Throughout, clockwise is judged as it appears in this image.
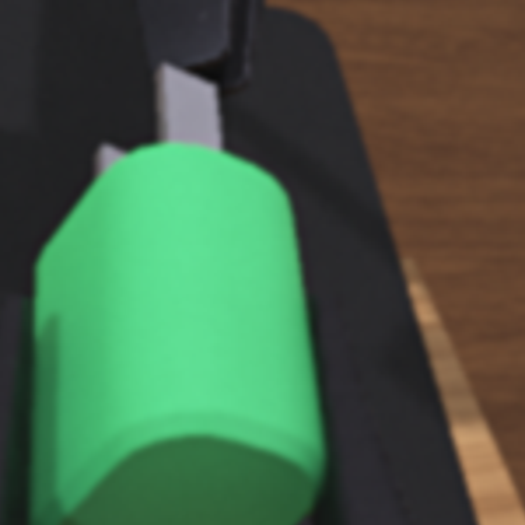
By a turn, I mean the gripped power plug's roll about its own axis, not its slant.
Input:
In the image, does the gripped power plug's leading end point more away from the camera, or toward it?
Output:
Away

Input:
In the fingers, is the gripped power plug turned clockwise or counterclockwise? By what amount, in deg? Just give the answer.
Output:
Clockwise, 31.4°
